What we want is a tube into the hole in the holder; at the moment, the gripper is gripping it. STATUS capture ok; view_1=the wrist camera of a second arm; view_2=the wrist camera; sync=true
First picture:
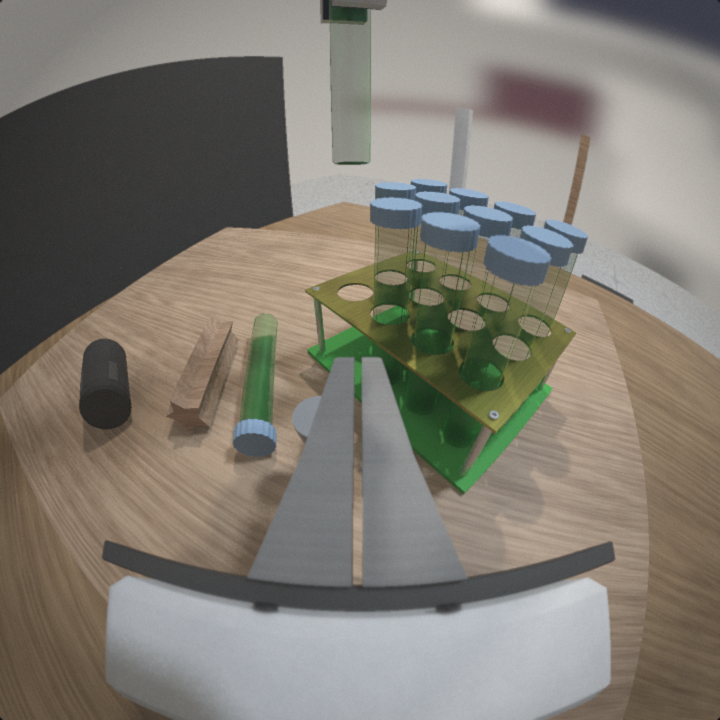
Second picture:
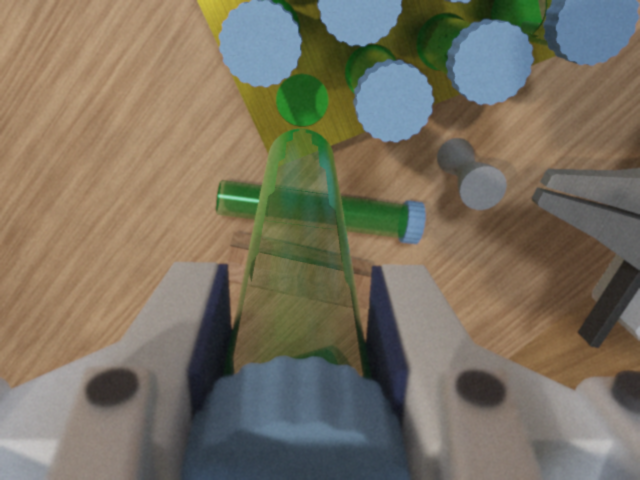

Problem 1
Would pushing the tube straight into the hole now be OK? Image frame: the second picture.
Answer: Yes. It's lined up and straight, so slide it straight in.

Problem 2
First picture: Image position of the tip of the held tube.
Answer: (351, 163)

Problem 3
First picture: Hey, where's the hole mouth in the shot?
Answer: (355, 291)

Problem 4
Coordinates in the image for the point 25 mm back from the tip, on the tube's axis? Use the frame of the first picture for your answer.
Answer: (351, 117)

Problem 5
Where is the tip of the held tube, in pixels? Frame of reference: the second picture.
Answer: (301, 160)

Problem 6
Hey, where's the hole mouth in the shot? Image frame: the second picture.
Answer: (302, 100)

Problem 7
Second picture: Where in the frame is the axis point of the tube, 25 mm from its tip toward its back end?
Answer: (300, 190)

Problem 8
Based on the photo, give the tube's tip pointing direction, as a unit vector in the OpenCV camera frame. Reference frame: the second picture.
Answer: [-0.03, -0.44, 0.90]

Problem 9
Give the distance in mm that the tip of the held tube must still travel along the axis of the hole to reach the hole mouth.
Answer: 79.7 mm

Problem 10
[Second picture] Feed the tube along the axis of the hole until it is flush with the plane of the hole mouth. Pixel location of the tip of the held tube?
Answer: (302, 103)

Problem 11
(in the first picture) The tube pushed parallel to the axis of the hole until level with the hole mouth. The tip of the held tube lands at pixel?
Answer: (353, 291)

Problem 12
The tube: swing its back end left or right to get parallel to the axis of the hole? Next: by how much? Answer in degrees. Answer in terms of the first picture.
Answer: 0°

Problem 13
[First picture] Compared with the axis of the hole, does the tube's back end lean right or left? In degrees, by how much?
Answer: 0°
